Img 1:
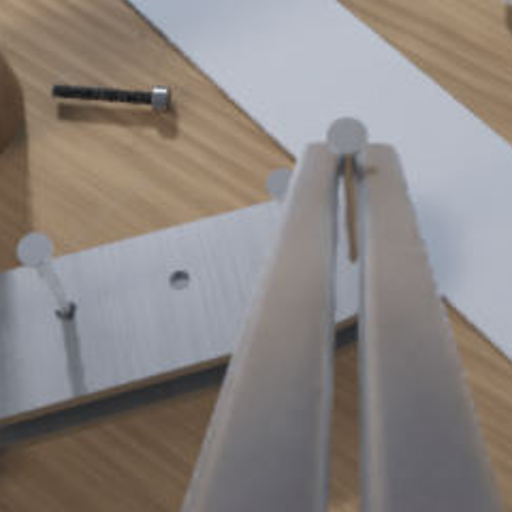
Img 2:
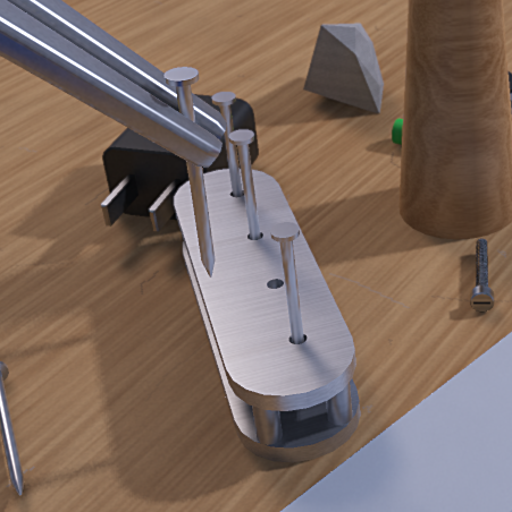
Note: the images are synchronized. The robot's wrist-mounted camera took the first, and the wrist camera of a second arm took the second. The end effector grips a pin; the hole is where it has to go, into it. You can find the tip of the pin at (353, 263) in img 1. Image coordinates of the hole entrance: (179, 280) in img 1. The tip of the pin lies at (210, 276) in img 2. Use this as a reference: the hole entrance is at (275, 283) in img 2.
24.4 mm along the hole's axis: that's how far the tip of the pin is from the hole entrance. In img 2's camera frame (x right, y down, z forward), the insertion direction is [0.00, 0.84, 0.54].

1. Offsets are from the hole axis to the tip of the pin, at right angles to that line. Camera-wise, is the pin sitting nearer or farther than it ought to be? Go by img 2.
nearer
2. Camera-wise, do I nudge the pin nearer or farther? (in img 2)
farther
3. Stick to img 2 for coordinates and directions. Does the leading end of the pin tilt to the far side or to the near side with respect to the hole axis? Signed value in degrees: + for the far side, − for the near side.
-1
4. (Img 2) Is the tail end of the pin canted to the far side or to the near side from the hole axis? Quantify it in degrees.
Far side, 1°
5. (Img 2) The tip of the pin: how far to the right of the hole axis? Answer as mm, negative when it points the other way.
-12
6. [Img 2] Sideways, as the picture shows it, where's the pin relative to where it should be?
Too far left
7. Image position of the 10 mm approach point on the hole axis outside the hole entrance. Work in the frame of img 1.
(172, 257)
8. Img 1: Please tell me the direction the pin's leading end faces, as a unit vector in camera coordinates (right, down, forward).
[0.04, 0.62, 0.78]
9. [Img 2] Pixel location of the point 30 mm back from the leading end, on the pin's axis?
(189, 127)
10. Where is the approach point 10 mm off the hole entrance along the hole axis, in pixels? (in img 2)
(270, 245)
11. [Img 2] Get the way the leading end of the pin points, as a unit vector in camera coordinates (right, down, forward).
[-0.01, 0.85, 0.52]
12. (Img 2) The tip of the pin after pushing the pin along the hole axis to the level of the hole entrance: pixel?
(228, 380)
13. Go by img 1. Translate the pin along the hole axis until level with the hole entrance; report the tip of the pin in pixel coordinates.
(353, 320)
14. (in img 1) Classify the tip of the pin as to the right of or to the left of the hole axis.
Right
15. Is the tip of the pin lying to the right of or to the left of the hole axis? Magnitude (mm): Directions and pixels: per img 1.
Right, 29 mm
